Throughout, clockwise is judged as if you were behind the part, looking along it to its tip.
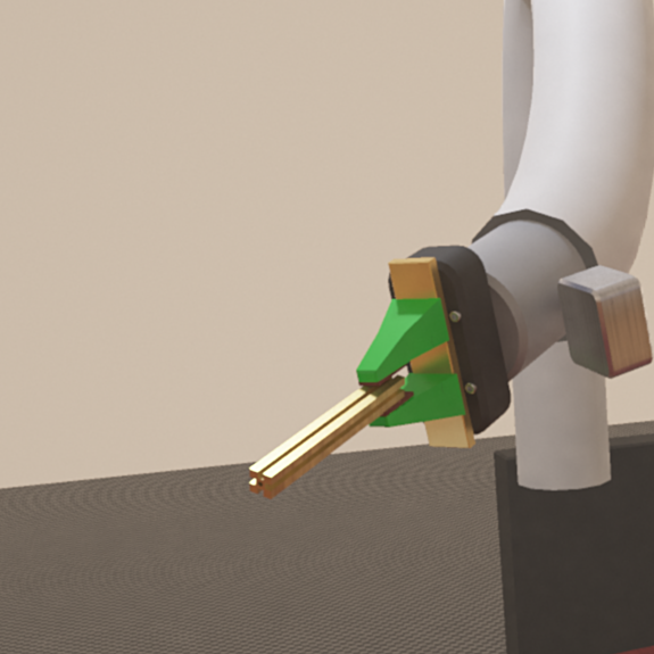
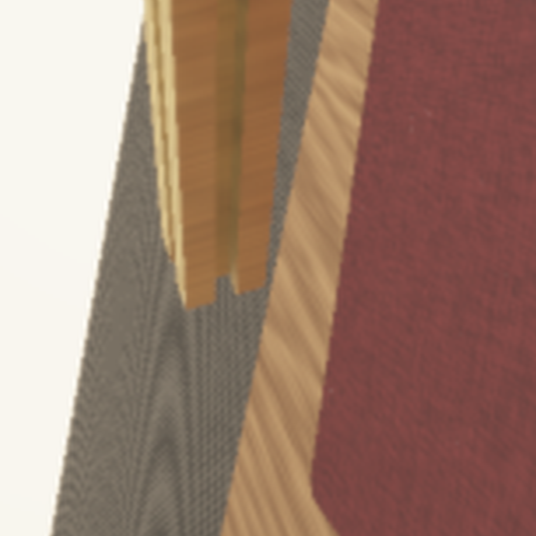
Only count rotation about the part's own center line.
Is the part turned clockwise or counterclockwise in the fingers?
counterclockwise

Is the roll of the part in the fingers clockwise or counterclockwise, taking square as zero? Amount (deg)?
counterclockwise, 17.4°
